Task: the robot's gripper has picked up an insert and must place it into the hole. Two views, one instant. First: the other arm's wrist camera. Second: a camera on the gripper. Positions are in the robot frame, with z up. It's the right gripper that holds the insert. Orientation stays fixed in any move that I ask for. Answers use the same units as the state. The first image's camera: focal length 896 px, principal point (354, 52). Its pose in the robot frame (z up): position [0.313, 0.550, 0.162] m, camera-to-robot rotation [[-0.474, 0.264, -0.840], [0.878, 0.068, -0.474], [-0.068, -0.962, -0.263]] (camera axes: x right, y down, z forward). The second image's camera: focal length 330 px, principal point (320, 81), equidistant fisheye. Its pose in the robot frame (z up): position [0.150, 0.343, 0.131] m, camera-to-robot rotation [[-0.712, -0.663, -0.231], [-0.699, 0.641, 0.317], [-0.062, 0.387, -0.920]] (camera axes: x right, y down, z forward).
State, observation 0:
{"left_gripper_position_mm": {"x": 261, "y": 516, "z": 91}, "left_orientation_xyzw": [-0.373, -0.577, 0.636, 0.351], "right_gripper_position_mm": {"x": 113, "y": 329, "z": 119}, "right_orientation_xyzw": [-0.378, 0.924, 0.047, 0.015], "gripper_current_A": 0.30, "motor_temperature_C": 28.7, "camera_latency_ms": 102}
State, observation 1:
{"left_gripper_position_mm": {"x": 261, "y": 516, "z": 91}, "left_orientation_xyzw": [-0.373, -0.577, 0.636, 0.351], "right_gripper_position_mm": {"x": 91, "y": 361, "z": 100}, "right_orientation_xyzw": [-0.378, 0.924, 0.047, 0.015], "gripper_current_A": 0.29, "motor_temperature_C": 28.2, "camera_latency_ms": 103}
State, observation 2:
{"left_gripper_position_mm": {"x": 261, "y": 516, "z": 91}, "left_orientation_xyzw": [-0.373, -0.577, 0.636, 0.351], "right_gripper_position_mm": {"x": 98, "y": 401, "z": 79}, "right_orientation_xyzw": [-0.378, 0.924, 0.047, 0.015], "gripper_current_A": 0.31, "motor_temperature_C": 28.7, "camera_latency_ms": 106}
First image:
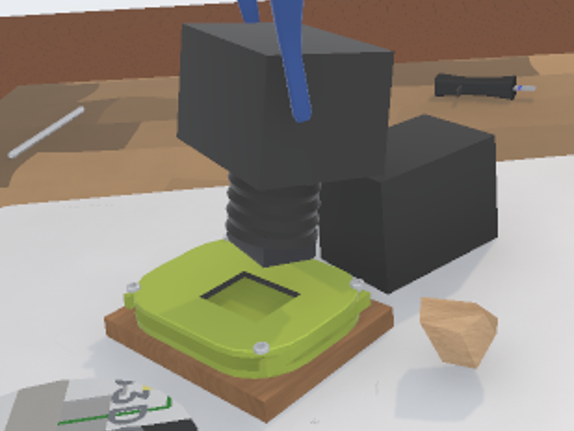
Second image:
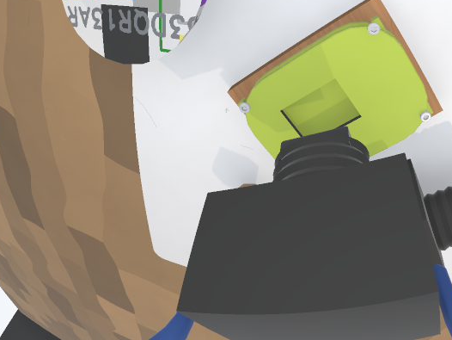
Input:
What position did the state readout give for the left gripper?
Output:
{"x": 261, "y": 516, "z": 91}
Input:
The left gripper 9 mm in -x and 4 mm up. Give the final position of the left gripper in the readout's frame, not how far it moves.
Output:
{"x": 252, "y": 516, "z": 95}
